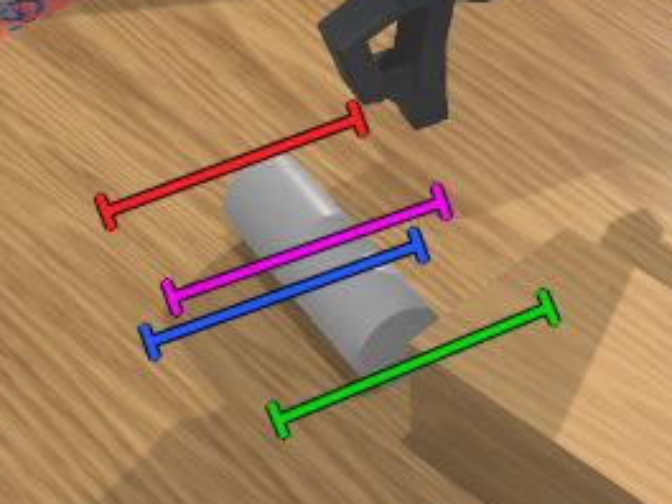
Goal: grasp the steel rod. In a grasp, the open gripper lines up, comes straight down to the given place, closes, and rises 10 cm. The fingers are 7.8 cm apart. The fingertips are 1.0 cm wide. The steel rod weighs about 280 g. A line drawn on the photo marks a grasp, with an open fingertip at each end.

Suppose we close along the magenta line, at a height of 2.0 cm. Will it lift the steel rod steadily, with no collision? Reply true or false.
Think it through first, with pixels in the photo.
Open fingertips: [171, 297] and [441, 202]
Way in: clear.
The fingers overlap it by 0.5 cm from their tips.
They meet a corner or a slope.
That's too steep for friction to hold.
Answer: false
